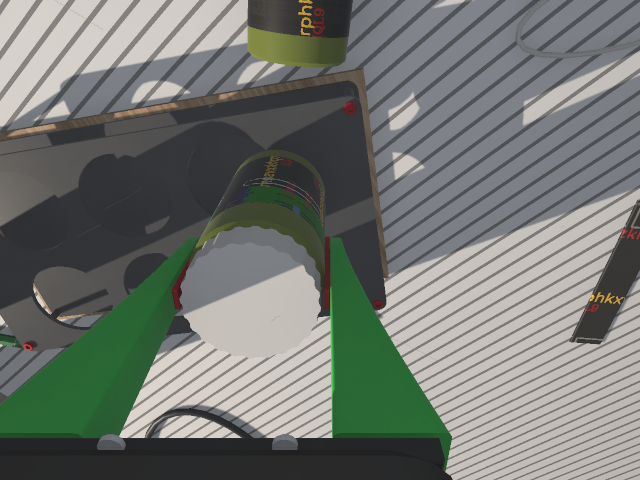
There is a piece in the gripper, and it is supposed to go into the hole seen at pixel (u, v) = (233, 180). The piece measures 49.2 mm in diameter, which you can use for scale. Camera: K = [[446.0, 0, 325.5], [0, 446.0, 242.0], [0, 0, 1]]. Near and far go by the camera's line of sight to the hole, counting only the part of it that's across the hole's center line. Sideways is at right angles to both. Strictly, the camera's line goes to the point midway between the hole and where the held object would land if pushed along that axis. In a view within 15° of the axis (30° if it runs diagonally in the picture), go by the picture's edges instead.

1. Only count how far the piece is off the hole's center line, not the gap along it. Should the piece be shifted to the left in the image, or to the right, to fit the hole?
It should be shifted to the left.

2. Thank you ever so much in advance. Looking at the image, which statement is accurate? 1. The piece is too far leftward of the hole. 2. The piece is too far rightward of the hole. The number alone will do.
2

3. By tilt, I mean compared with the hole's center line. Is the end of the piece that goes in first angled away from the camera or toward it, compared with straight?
away
